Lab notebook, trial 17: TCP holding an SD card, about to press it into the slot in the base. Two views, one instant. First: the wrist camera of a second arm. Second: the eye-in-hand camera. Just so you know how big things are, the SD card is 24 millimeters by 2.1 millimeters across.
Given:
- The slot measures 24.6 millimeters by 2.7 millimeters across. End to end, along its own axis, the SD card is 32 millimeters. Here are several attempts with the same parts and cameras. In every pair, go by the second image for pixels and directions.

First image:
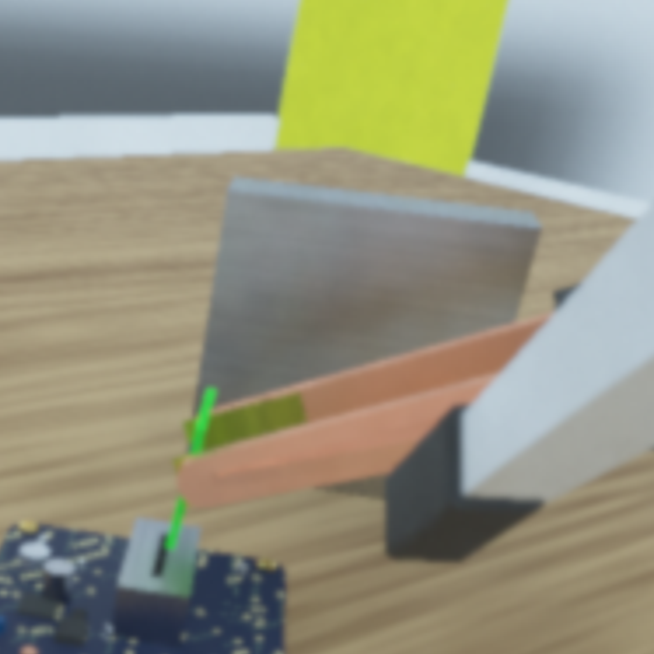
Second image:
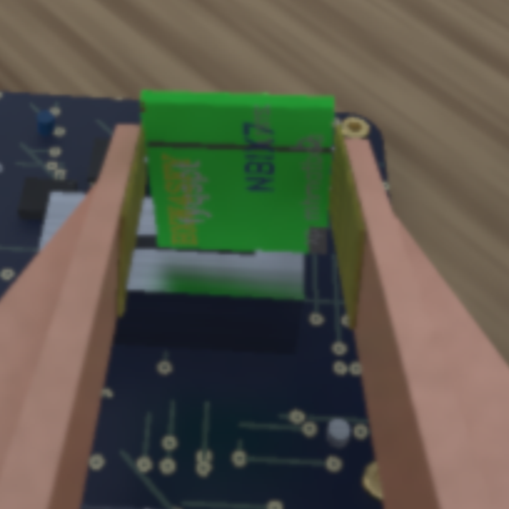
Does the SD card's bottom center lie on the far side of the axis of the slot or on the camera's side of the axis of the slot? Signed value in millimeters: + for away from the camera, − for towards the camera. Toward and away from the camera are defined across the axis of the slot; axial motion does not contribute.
-2.2

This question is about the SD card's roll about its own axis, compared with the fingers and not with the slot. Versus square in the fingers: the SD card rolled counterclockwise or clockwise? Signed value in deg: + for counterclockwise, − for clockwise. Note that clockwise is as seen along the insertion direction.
-1.8

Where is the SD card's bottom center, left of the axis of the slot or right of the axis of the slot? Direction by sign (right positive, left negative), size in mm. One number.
10.1

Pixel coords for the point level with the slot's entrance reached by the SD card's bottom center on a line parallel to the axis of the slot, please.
[240, 260]

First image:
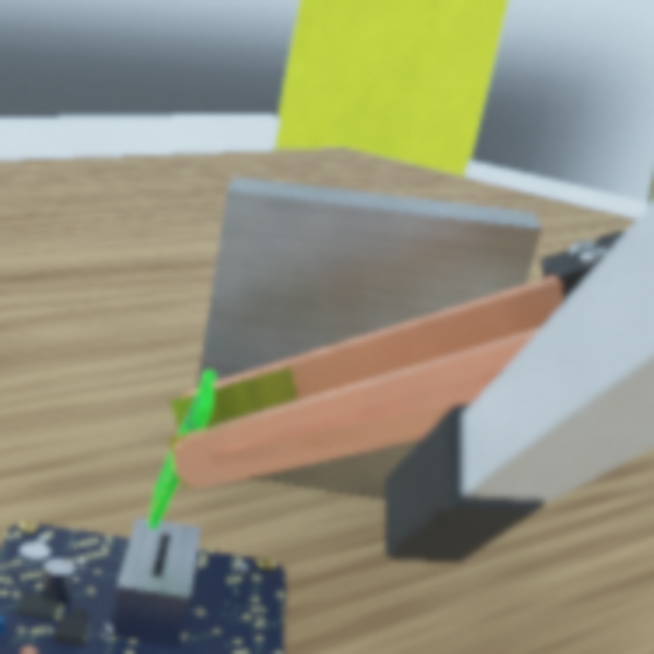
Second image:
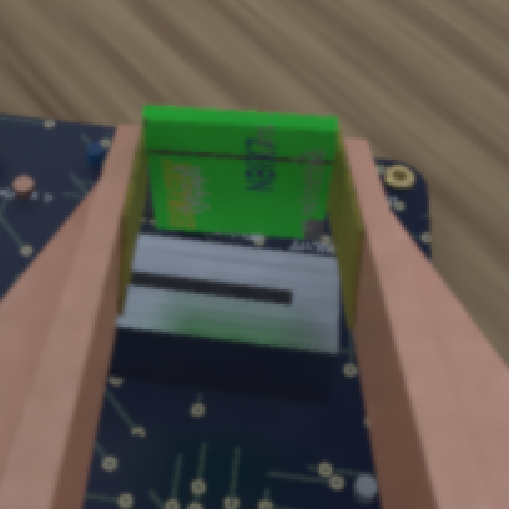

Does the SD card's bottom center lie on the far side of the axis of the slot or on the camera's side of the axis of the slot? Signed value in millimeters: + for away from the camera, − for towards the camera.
3.0

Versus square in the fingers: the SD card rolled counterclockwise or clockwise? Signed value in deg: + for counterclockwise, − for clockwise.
-1.6

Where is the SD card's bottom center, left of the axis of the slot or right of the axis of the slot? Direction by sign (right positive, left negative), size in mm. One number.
3.4

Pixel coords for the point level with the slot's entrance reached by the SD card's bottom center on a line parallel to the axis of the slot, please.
[235, 273]

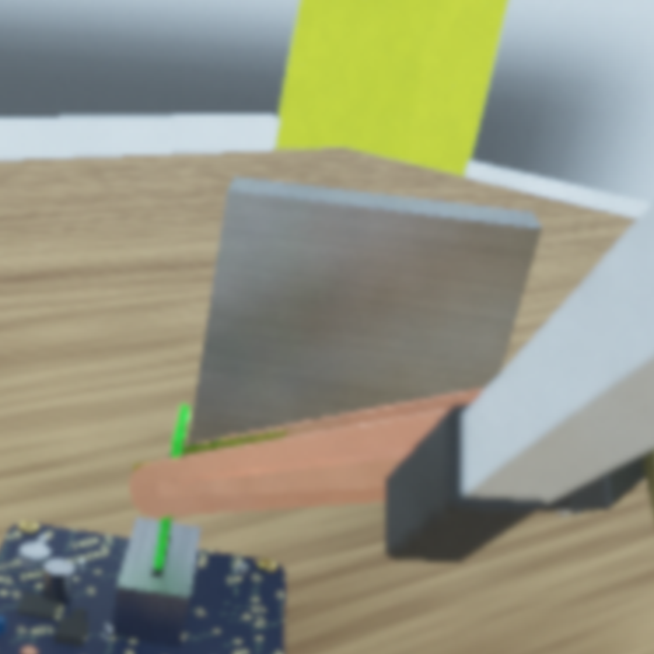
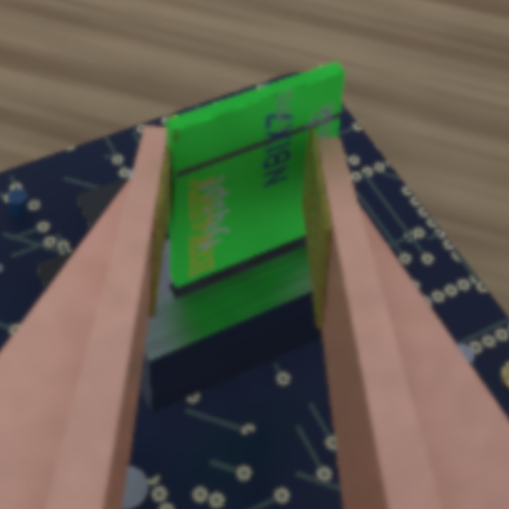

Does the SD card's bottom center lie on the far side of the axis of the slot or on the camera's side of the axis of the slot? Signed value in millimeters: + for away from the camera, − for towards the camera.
0.0

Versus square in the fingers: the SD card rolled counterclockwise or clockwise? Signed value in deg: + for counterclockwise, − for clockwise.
28.2

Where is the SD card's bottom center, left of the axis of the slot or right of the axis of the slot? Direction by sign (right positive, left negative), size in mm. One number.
0.0

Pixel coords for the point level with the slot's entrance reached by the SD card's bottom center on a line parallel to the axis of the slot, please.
[249, 259]

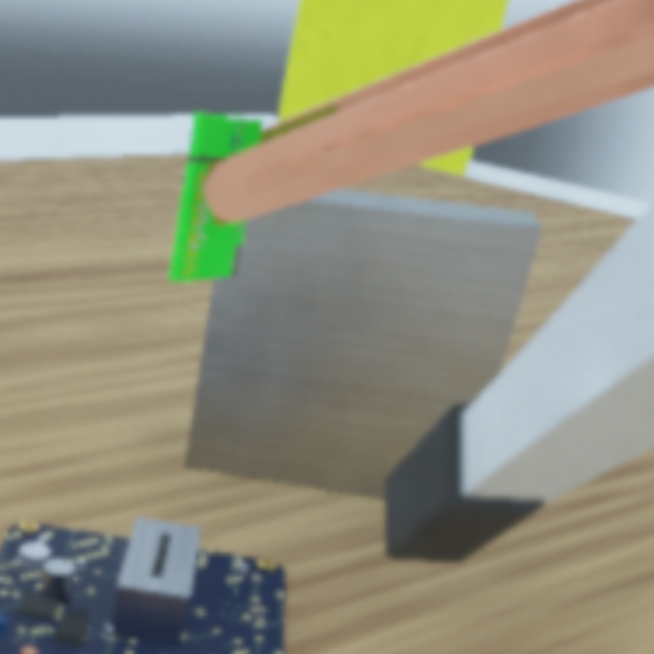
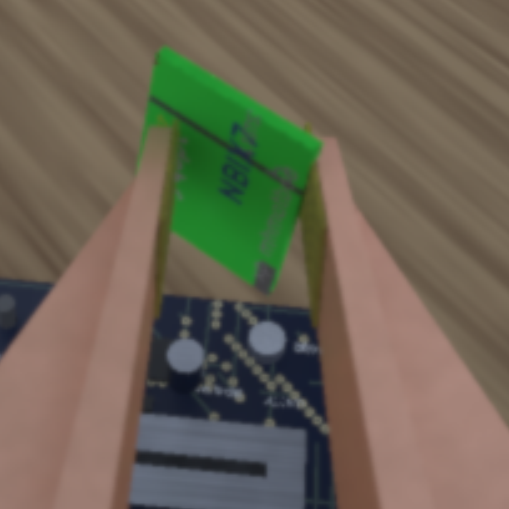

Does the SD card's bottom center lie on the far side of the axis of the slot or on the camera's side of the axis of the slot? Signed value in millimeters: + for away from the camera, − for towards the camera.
0.1

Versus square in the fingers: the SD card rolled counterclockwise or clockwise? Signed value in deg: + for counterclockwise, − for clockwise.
-31.8

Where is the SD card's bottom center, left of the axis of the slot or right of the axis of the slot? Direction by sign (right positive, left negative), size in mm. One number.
-2.0

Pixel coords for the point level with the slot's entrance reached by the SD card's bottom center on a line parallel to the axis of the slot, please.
[189, 462]

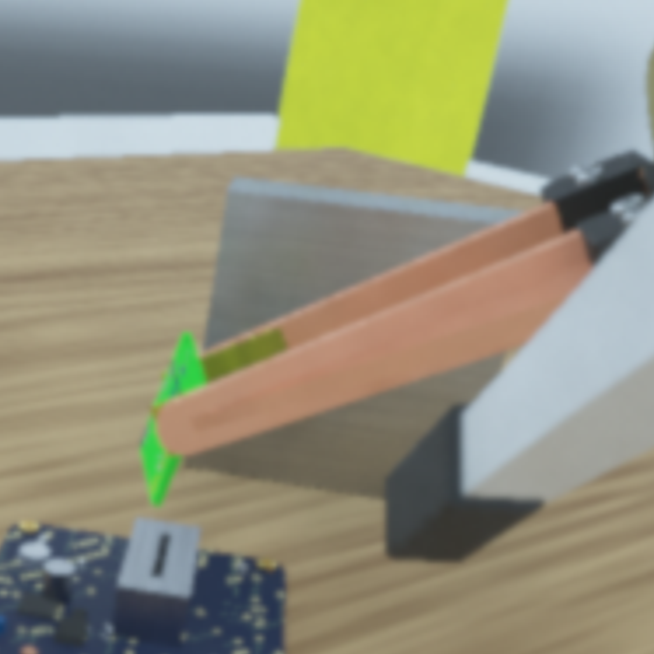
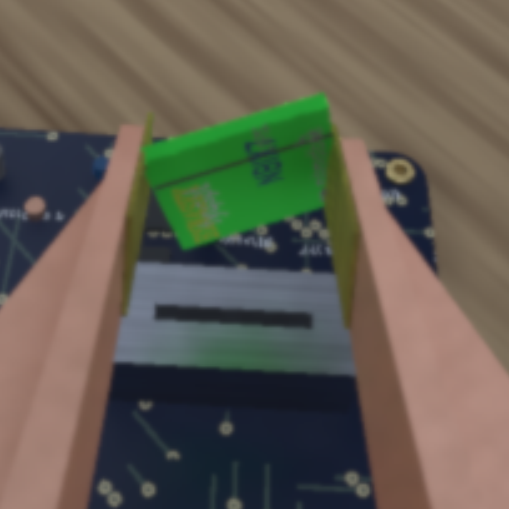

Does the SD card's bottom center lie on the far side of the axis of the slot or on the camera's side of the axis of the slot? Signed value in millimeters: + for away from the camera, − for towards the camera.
5.9

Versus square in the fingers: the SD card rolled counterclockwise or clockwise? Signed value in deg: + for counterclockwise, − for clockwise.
17.7

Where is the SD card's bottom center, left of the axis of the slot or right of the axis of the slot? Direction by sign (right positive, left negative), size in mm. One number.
2.3

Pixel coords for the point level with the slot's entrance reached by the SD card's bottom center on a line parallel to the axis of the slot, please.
[252, 283]

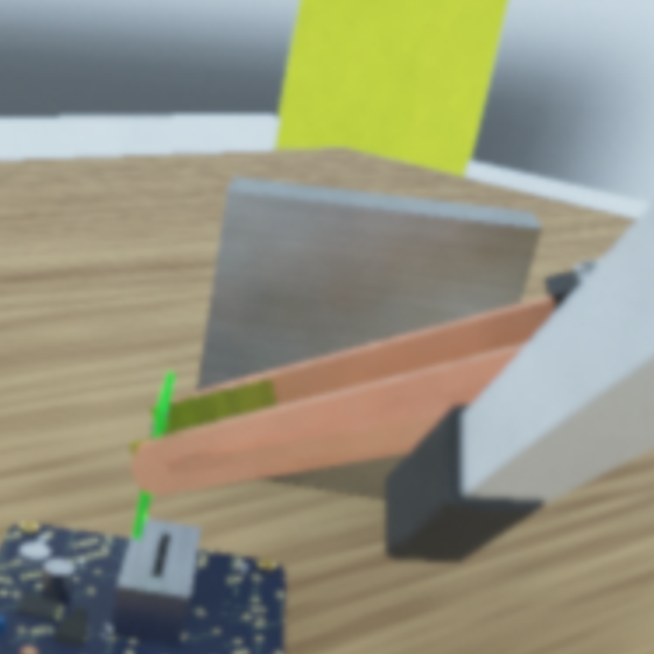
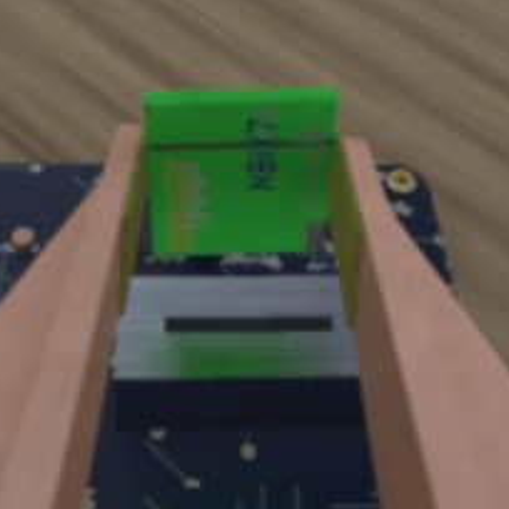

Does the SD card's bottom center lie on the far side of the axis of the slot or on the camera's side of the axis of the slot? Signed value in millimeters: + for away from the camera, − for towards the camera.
5.4

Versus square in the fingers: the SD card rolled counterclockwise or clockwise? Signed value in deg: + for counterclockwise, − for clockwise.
4.1

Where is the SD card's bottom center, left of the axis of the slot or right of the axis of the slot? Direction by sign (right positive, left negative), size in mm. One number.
-2.7

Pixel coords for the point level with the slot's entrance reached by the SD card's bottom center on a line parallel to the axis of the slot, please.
[234, 290]
